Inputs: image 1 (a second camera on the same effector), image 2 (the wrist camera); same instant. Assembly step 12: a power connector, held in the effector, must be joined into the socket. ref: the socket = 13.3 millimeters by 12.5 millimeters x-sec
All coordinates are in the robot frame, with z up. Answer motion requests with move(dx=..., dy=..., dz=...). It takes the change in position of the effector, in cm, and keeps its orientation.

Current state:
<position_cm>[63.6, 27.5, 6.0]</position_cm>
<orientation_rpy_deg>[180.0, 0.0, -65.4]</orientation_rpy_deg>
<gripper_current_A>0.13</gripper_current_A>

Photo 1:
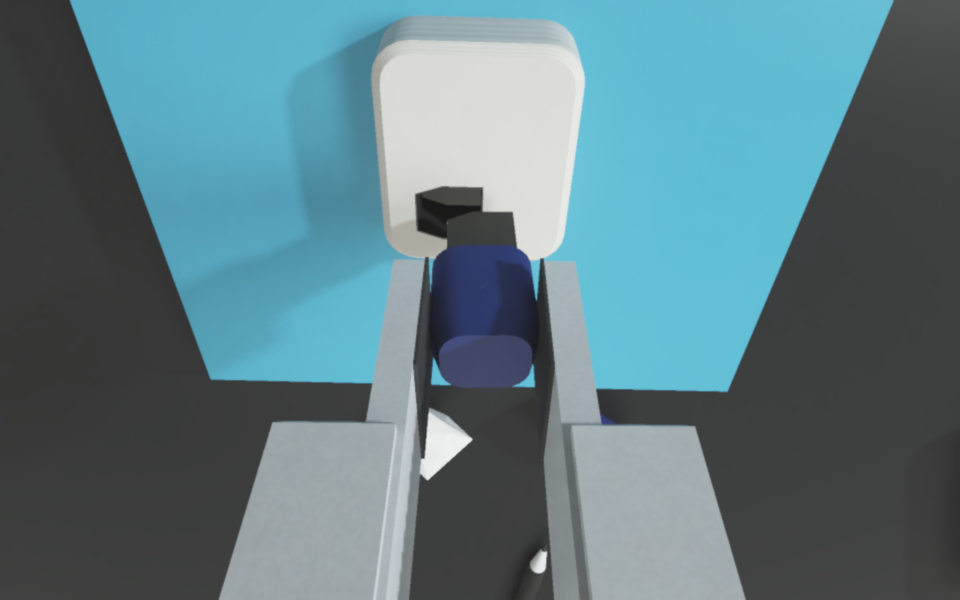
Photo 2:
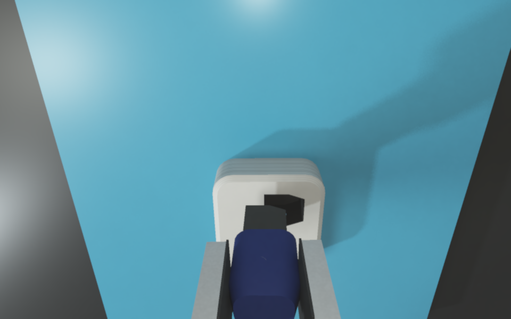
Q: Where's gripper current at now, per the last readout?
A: 0.13 A

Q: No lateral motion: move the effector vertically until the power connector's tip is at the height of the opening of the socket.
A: move(dx=0.0, dy=0.0, dz=-0.7)

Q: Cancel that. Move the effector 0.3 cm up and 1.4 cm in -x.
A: move(dx=-1.4, dy=0.0, dz=0.3)
